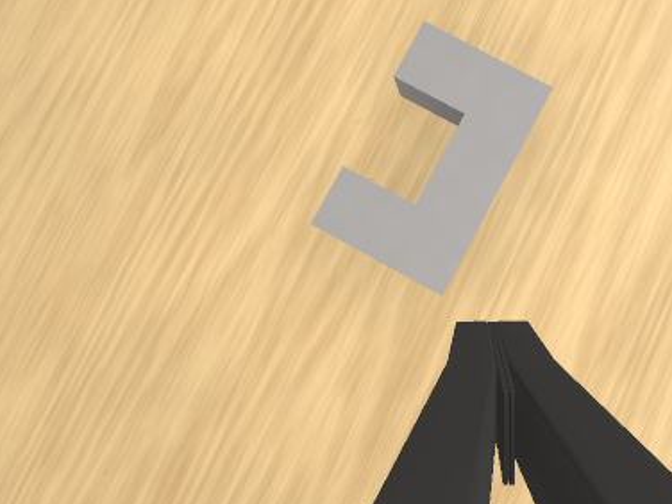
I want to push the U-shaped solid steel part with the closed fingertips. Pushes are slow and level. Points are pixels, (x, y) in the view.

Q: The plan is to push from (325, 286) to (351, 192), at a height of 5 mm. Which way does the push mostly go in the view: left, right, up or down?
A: up

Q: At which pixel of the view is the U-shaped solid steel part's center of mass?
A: (442, 165)

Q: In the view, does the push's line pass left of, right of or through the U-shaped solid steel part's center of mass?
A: Left of it

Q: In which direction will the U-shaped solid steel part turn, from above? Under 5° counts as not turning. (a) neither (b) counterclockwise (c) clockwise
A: c
